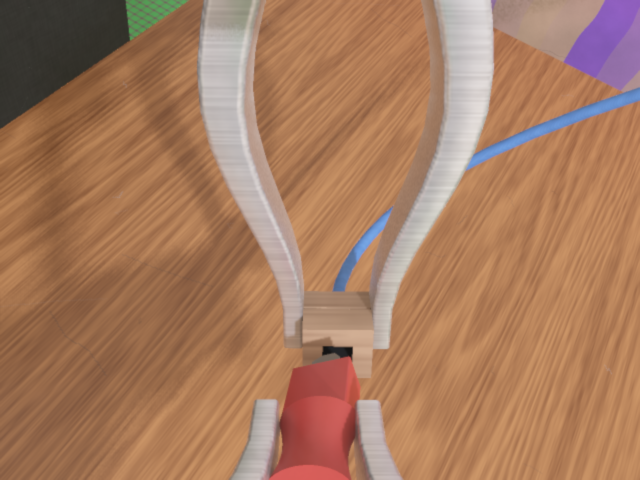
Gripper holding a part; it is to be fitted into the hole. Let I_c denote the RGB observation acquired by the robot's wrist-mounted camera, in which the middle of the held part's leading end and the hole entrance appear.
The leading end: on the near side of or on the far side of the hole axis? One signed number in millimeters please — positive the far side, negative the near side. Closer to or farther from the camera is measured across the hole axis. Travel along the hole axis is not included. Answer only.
-3.1
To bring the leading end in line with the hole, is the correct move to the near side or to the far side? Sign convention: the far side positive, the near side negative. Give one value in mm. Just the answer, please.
3.1
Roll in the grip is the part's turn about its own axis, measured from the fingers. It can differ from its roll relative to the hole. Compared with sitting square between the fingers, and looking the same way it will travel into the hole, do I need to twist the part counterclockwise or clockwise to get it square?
clockwise
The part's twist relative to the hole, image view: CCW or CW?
CCW
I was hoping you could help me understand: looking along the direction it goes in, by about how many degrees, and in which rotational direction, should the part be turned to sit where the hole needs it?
18° clockwise
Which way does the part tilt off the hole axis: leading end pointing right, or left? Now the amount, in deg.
6° right
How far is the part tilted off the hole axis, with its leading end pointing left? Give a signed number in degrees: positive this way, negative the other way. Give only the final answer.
-6
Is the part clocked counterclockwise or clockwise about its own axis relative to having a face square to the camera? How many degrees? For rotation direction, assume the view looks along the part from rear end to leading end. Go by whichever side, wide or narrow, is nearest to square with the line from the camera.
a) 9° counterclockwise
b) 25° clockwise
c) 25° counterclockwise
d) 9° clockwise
c
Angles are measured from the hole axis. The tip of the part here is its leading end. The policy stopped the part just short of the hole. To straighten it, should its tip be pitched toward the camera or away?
Its tip should be pitched toward the camera.
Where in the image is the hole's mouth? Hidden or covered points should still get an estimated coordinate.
(337, 354)
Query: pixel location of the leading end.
(329, 357)
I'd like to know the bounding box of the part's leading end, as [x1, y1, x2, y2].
[322, 353, 337, 362]
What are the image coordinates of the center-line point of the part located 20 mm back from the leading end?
(323, 397)
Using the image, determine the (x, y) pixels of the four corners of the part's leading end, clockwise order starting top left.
(322, 355), (334, 353), (337, 359), (324, 362)
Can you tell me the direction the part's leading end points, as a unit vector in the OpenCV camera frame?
[0.10, -0.38, 0.92]
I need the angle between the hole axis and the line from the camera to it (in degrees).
38
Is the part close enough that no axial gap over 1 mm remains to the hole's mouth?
No
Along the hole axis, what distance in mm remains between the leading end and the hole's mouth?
5.5 mm
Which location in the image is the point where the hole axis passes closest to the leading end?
(337, 365)
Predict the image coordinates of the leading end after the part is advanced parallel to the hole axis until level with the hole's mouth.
(329, 347)
